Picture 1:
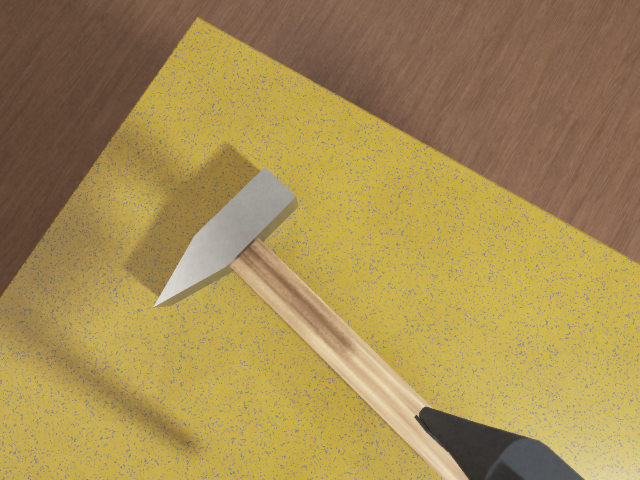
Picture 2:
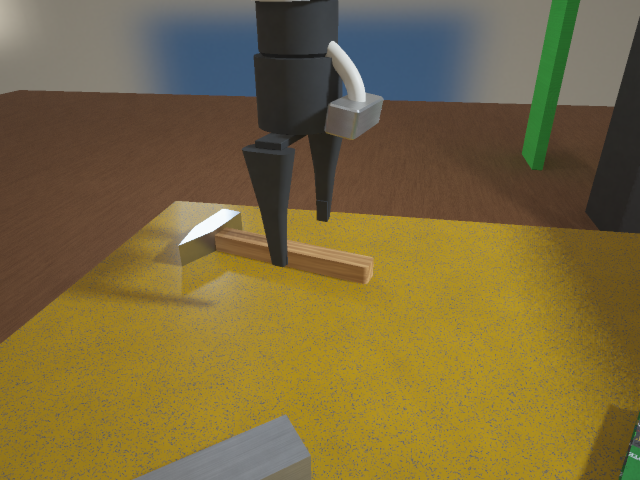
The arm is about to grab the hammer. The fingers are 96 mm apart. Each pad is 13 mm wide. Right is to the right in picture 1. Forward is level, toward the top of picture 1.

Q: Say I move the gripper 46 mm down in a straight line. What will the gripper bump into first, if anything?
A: The hammer
